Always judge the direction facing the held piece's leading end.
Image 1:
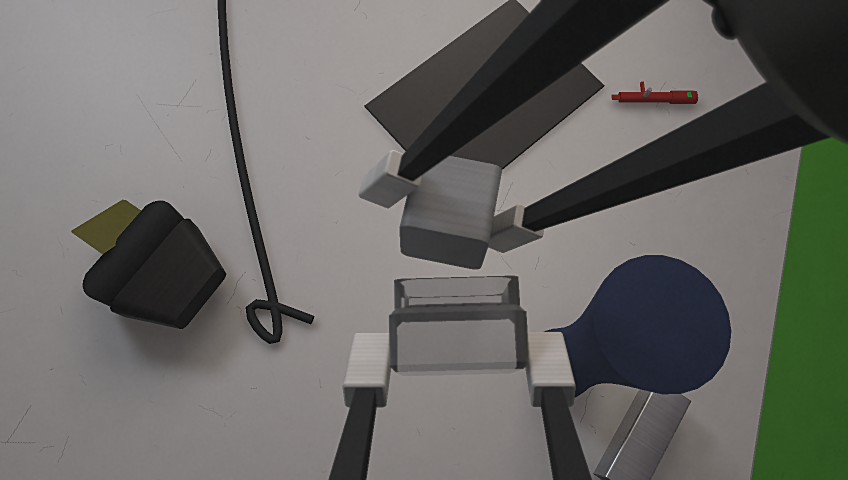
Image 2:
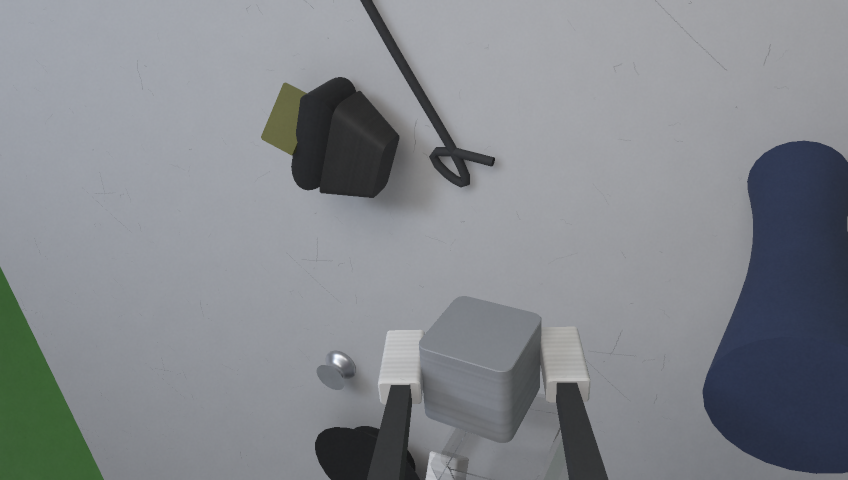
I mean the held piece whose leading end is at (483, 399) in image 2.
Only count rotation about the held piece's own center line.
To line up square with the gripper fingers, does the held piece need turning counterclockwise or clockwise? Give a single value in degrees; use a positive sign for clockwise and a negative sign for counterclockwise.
+25.5
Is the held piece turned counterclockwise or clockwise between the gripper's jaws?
counterclockwise
